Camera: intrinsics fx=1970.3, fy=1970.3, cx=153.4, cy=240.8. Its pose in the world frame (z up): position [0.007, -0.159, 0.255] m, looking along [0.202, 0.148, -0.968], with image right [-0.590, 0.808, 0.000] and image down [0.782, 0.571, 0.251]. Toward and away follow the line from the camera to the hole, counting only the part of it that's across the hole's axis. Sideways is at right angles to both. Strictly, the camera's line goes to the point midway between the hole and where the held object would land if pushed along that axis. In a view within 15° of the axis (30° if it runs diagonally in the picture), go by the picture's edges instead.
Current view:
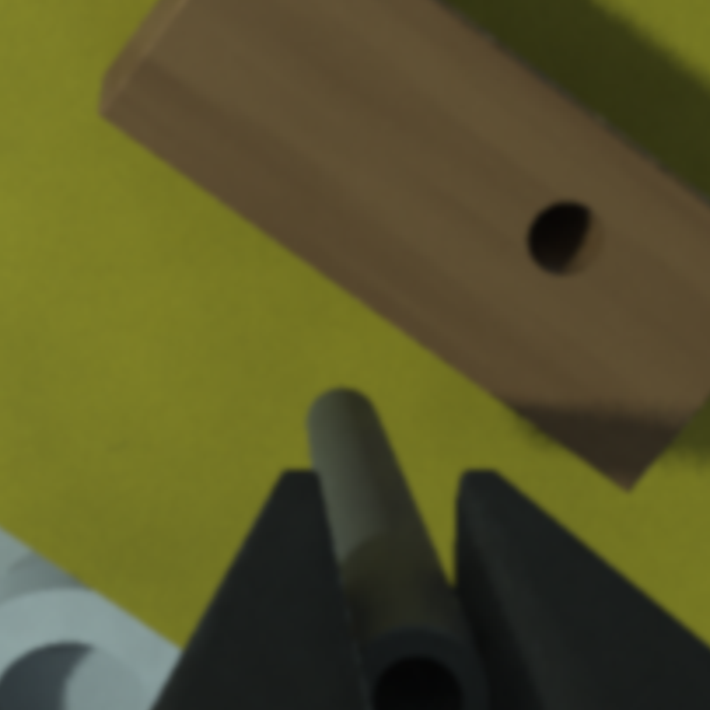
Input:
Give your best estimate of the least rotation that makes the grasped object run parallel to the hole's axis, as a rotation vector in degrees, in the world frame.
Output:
[-10, 8, 0]
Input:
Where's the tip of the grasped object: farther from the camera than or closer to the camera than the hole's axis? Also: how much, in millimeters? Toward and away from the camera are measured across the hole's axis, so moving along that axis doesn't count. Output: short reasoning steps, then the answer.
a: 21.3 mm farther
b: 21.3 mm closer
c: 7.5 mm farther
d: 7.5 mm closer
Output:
Tip at [342, 423], hole at [565, 238]
Gap along the axis ≈ 1.0 mm
Pushed straight in, it lands at [341, 420]
Its miss has a component of 65.9 px farther from the camera
Scale that way ≈ 8.84 px/mm
Offset = 65.9 / 8.84 = 7.5 mm
Answer: c
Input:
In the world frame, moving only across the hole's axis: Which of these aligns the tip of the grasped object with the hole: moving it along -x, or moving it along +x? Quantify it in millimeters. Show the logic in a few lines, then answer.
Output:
Move right ≈ 30.0 mm, along [-0.89, 0.45, 0.00]
Move farther from the camera ≈ -7.5 mm, along [0.45, 0.89, 0.00]
x: 30.0 × -0.89 + -7.5 × 0.45 = -30.1 mm
Answer: 30.1 mm -x
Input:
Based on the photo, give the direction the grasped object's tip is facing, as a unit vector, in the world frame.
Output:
[0.14, 0.18, -0.97]
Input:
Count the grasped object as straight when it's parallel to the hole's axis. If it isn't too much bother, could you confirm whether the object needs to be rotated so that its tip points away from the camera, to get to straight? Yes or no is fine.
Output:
No
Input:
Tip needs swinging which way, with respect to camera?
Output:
Toward the camera.
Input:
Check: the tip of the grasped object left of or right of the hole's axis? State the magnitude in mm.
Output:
30.0 mm left
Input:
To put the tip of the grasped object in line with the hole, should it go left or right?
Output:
Right
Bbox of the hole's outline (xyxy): [526, 200, 604, 276]
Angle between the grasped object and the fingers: 12°
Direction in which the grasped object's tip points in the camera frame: [0.06, -0.04, 1.00]
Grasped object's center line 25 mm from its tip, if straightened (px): [366, 512]
